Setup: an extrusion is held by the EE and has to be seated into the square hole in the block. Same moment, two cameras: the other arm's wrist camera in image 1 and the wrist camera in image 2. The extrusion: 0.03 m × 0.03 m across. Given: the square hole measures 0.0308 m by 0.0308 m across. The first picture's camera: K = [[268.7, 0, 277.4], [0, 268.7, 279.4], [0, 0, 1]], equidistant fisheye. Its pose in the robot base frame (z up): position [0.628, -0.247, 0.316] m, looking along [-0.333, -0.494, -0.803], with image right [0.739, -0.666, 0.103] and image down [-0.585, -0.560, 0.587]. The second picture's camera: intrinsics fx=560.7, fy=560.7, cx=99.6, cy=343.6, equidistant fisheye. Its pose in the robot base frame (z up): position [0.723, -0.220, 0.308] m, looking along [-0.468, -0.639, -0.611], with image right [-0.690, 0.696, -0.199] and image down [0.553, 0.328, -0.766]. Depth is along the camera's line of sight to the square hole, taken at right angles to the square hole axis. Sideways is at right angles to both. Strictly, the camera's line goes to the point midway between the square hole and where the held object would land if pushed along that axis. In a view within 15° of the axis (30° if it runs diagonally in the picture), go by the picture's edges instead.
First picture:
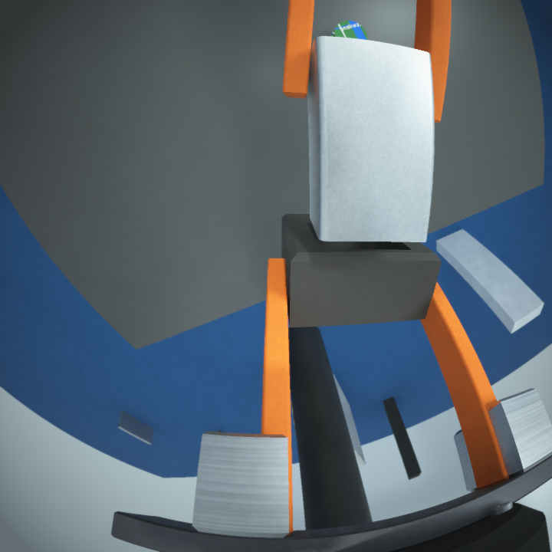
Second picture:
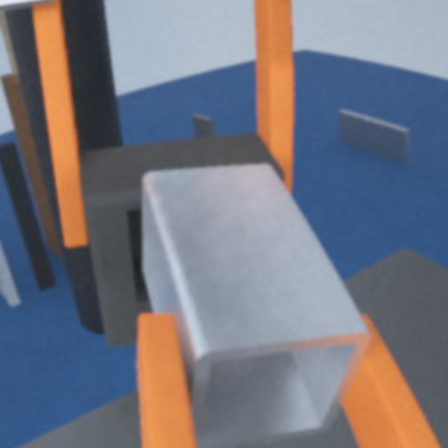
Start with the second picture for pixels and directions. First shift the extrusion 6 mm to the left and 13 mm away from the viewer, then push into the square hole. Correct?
Not yet. Turn the extrusion 3° anticlockwise, as seen from its back end. Then make that move, and push it straight in.
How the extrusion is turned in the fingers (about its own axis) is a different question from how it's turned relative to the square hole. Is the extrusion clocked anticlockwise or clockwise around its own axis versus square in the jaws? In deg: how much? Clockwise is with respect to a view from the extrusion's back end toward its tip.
anticlockwise, 3°
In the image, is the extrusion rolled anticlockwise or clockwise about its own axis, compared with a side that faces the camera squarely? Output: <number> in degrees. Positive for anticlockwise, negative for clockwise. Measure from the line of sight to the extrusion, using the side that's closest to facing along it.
-22
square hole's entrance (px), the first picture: [354, 234]
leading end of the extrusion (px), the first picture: [362, 226]
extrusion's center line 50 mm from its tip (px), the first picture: [362, 62]
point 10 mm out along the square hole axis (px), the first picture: [357, 207]
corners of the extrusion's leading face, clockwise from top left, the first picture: [309, 216], [390, 217], [429, 242], [319, 241]
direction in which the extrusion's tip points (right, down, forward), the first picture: [0.03, 0.90, 0.43]
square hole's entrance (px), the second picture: [190, 251]
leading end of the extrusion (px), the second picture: [206, 222]
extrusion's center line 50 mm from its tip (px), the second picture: [272, 395]
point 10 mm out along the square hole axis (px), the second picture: [199, 276]
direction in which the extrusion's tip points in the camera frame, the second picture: [-0.11, -0.75, 0.66]
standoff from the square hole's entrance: 7 mm
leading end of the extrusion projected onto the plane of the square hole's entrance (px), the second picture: [199, 206]
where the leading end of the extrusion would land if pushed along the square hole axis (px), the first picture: [360, 247]
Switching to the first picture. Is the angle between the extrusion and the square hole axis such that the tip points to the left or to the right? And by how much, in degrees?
right, 2°
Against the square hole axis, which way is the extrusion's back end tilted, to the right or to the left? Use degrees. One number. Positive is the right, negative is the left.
-2
